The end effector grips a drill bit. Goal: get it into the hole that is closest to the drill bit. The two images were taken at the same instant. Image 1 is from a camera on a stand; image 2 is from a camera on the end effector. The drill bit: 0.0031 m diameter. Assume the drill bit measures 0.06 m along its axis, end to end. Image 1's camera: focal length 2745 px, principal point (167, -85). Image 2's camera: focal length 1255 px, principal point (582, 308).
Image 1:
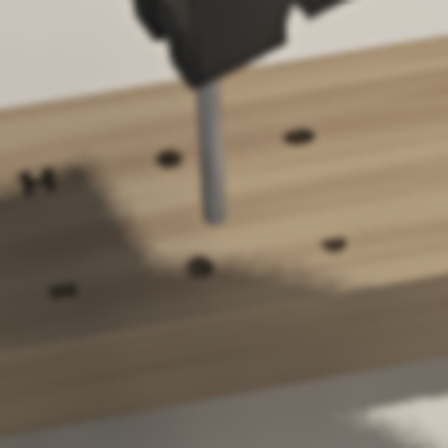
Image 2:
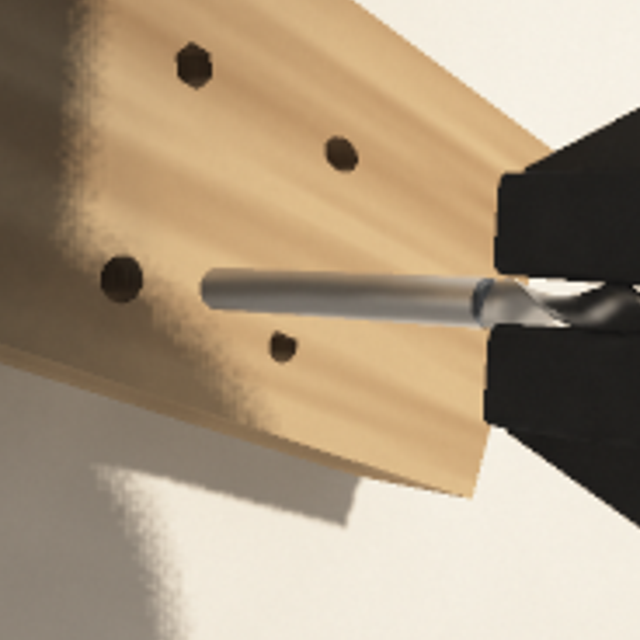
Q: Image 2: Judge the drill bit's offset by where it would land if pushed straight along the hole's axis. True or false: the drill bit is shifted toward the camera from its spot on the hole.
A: False
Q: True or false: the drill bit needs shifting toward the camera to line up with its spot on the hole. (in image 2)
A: True
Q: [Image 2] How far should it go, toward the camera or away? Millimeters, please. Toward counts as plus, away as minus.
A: +2.2 mm
